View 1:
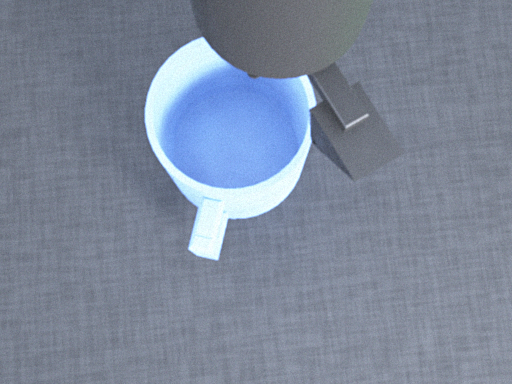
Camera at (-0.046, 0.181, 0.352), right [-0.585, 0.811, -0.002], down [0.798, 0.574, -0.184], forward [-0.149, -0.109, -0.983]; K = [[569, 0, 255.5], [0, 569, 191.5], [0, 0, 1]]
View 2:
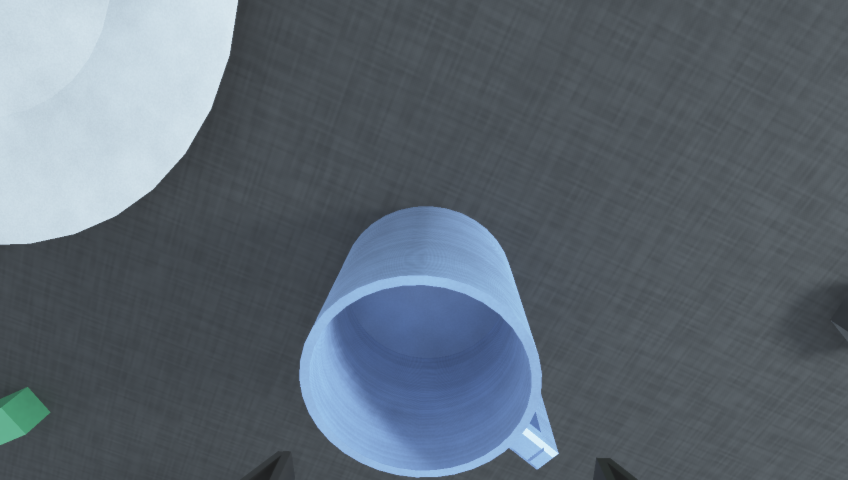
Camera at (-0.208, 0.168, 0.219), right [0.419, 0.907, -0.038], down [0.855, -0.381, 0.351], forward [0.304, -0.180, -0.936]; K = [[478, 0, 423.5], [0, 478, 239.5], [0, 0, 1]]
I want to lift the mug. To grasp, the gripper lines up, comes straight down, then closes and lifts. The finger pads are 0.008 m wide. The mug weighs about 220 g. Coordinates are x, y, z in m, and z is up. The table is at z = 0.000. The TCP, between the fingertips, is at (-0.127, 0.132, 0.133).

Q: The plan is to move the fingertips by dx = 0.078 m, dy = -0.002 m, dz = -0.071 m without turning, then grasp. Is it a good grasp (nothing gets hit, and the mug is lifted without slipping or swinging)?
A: No

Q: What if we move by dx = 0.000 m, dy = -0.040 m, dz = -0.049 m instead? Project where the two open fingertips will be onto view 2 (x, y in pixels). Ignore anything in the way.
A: (235, 386) and (437, 389)
